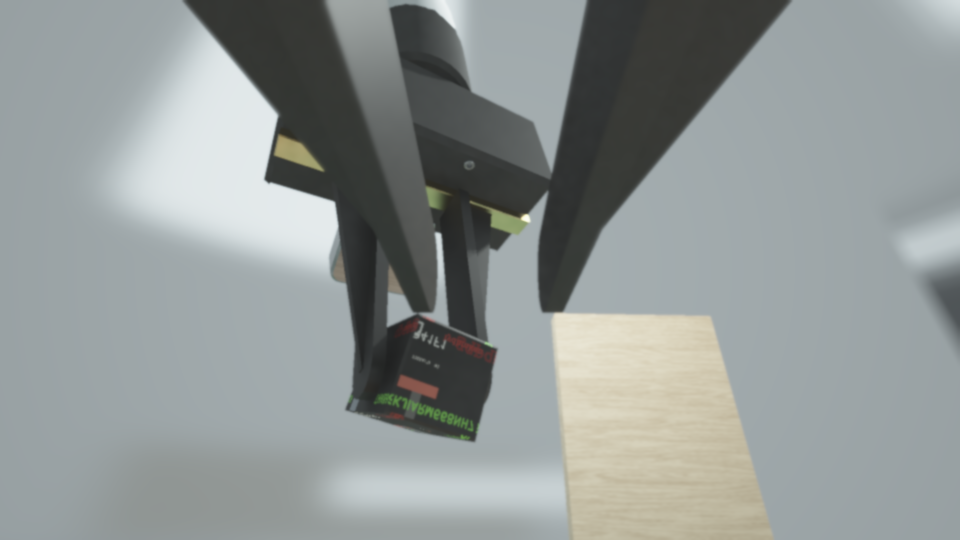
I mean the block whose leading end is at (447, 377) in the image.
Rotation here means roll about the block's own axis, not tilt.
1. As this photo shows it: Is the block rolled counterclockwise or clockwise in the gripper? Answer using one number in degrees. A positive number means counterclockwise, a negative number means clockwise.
-12
